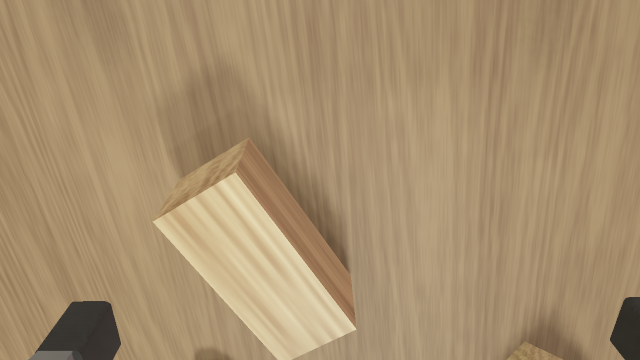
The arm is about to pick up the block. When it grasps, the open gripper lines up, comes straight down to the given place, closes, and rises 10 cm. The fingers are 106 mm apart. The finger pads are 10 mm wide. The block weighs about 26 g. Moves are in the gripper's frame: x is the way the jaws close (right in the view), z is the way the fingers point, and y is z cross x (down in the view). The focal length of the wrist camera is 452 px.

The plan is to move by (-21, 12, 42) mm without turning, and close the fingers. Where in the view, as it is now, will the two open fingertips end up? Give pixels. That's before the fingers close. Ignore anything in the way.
(110, 256) and (454, 253)

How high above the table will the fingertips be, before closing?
14 mm

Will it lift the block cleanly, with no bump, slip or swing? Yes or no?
Yes

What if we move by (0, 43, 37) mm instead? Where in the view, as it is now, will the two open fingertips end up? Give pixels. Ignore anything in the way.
(188, 344) and (511, 341)
